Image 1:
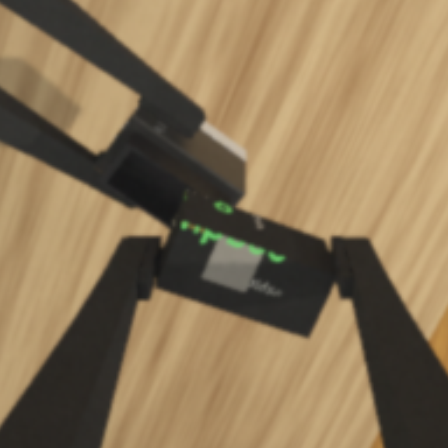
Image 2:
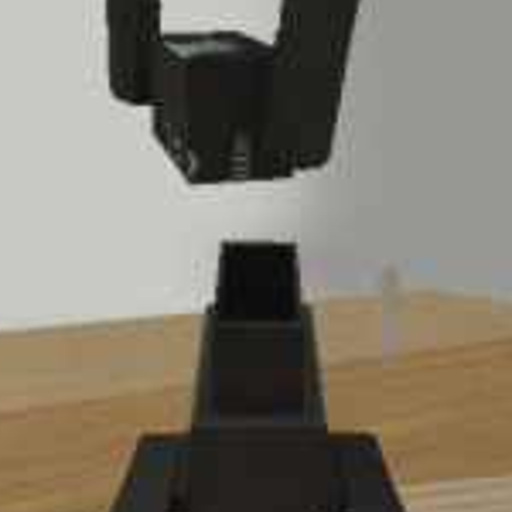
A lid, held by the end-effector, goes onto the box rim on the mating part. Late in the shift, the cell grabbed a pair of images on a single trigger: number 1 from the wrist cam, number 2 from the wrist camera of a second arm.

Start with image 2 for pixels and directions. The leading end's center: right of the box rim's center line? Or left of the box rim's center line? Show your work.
Leading end at [216, 156], box rim at [258, 279]
Gap along the axis ≈ 11.0 mm
Pushed straight on, it lands at [217, 232]
Its miss has a component of 40.4 px left
Scale that way ≈ 7.66 px/mm
Offset = 40.4 / 7.66 = 5.3 mm
So: Left
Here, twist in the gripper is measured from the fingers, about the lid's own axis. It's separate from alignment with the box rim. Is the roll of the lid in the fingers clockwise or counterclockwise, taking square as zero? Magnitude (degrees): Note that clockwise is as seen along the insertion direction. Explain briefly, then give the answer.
Across its leading end, its midline runs from [168, 158] to [263, 153]
Square in the fingers, that would run from [175, 162] to [255, 149]
So it's rolled about 22° clockwise
So: 22° clockwise
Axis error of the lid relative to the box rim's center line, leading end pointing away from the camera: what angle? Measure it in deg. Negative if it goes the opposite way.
-2
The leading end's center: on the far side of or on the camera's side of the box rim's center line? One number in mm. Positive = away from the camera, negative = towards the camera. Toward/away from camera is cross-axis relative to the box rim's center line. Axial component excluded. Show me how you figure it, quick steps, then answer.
Image 2: leading end at [216, 156], box rim at [258, 279]
Image 1: leading end at [244, 243], box rim at [164, 197]
Let g be the gap along the axis, d the offset away from image 2's camera, and s the offset to the right in image 2
s ≈ -5.3 mm
In image 2 it looks 16.7 mm out along the axis: 0.92 g + 0.4 d + 0.01 s = 16.7
In image 1 it looks 17.5 mm across the axis (right is positive): 0.96 d - 0.29 s = 17.5
Solving: g = 11.0 mm, d = 16.6 mm
So: 16.6
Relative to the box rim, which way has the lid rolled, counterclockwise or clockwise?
Counterclockwise
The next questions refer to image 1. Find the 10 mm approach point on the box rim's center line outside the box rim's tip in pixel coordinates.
[158, 216]
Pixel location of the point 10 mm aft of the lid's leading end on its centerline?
[246, 268]
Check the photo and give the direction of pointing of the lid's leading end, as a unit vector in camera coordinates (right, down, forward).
[-0.10, -0.22, 0.97]
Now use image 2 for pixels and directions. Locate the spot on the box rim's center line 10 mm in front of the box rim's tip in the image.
[258, 202]
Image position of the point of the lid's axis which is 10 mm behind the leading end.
[215, 82]
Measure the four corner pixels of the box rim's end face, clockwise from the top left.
[220, 241], [296, 241], [305, 327], [211, 327]
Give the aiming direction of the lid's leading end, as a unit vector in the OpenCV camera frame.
[-0.01, 0.96, 0.29]
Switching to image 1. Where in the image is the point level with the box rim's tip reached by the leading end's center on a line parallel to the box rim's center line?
[244, 221]
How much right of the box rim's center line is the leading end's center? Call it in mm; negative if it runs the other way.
17.2
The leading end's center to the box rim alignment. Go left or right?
Left
